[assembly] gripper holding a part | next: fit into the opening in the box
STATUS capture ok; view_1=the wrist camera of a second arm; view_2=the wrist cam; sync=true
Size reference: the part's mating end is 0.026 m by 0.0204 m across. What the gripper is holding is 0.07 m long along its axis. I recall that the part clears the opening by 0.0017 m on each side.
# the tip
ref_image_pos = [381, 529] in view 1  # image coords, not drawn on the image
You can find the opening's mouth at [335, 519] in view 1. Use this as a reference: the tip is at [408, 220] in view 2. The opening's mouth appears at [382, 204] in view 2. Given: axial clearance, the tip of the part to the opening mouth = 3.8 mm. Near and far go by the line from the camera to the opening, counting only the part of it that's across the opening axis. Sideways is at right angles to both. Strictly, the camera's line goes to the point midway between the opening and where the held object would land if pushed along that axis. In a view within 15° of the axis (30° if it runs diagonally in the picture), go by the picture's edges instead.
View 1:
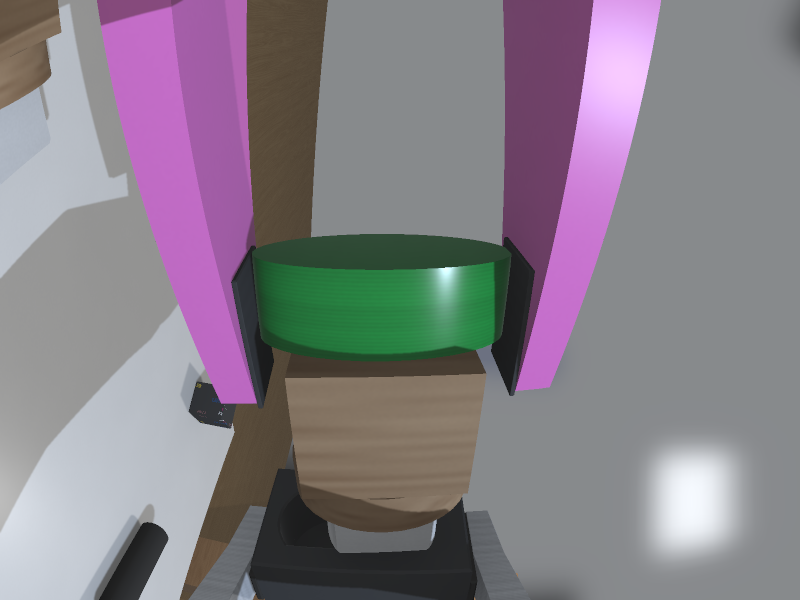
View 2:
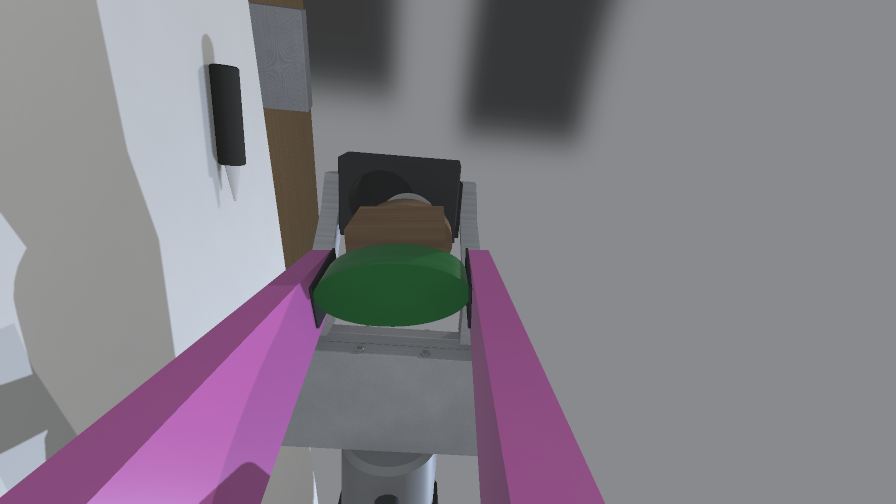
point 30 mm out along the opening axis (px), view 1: [323, 434]
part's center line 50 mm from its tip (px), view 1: [382, 356]
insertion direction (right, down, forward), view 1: [0.00, 0.92, 0.39]
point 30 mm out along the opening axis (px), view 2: [369, 224]
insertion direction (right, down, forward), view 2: [-0.01, -0.37, 0.93]
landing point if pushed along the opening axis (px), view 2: [409, 218]
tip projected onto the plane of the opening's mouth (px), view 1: [382, 538]
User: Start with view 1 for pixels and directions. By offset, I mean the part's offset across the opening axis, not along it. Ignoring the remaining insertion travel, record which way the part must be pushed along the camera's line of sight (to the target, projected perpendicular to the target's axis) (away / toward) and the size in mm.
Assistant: Away, 7.5 mm
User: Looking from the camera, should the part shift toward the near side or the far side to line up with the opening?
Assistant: Far side
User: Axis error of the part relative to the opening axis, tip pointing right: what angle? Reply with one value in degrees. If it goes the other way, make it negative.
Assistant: -1
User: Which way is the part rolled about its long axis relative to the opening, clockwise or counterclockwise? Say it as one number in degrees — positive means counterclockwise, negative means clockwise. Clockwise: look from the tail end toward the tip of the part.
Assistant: 5
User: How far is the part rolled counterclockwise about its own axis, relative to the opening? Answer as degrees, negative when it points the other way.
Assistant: 5
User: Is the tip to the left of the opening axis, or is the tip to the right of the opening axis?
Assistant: right
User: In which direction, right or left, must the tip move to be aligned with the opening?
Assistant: left
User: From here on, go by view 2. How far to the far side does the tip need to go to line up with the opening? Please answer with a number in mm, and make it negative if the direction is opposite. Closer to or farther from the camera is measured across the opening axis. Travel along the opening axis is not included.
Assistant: -1.0
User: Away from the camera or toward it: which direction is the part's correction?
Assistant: Toward the camera.
